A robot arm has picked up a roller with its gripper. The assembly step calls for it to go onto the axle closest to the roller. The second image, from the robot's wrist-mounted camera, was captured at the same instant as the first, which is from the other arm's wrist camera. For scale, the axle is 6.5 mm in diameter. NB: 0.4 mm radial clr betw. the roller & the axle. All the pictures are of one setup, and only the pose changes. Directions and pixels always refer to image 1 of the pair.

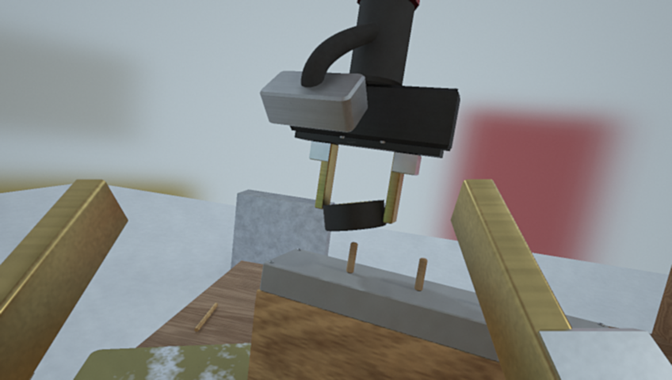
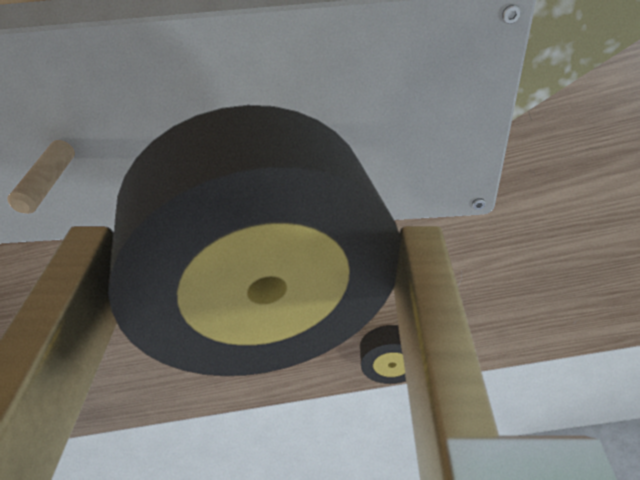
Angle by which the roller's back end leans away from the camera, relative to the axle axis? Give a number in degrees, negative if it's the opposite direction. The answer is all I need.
5
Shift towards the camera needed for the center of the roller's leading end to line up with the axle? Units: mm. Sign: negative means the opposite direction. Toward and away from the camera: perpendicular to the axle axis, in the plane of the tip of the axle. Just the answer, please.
-3
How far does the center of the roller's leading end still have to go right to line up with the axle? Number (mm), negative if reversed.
1
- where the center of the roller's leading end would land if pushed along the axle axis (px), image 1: (353, 243)

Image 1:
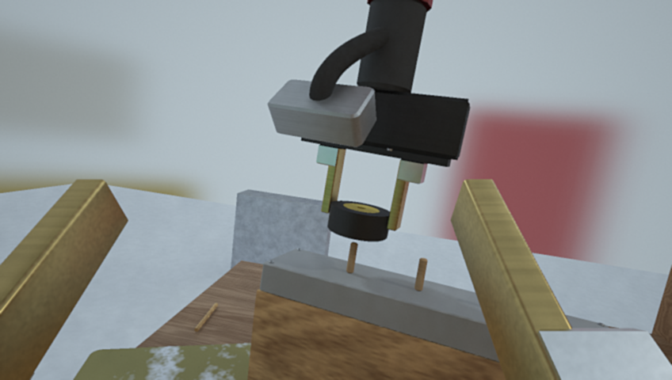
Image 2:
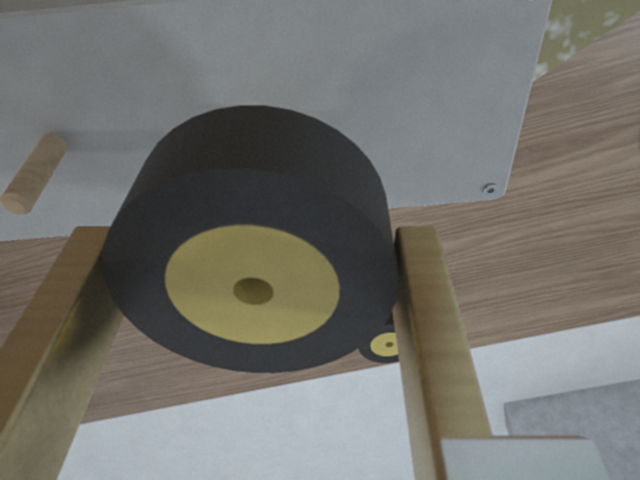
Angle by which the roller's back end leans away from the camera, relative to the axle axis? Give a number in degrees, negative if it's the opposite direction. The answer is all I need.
-4
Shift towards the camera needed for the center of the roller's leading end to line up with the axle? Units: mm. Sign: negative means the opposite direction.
1
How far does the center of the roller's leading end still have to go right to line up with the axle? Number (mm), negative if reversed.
-1
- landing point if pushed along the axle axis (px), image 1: (355, 242)
